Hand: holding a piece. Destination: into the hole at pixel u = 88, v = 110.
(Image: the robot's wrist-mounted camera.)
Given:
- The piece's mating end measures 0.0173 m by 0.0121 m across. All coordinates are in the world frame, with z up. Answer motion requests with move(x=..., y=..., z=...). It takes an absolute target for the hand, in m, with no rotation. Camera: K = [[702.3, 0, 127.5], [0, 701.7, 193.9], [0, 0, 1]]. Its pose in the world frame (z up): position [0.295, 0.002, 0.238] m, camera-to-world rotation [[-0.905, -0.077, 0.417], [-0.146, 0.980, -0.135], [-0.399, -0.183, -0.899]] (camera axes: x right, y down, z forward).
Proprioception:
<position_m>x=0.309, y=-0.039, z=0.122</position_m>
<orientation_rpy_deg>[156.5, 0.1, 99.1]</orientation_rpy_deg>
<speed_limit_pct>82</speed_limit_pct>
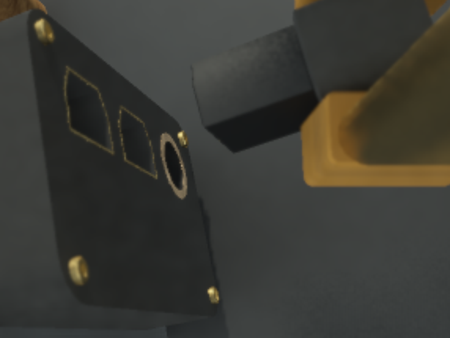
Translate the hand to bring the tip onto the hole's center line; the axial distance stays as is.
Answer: move(x=0.312, y=-0.049, z=0.114)
